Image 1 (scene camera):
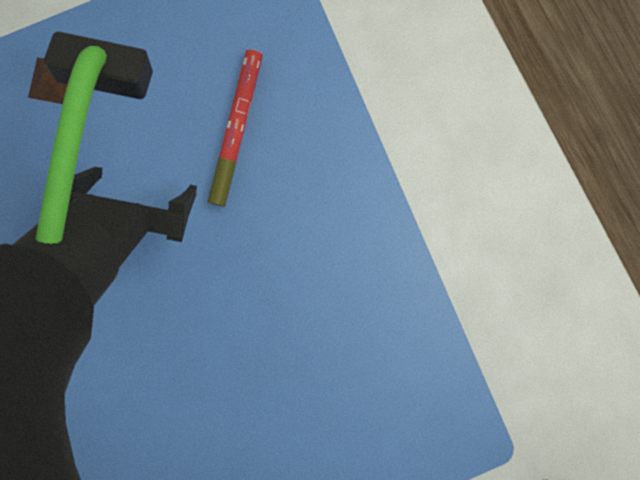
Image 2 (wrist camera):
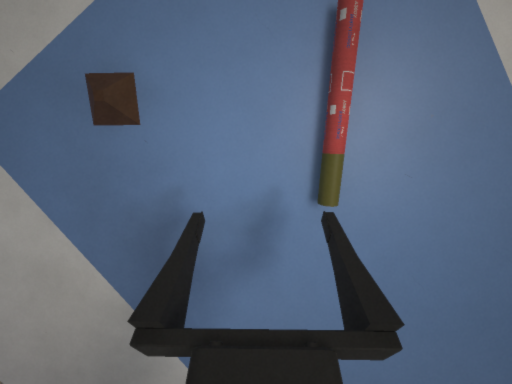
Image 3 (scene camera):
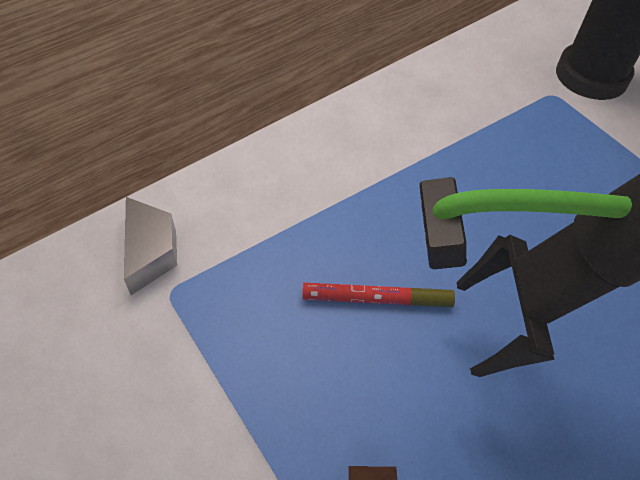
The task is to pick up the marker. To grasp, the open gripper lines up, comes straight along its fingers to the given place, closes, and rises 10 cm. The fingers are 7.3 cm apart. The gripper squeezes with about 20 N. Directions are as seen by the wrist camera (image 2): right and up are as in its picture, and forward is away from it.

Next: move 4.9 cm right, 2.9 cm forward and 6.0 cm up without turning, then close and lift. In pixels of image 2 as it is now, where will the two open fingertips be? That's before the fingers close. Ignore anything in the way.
(278, 132) and (376, 130)

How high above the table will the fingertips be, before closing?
0.7 cm

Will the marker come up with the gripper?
Yes
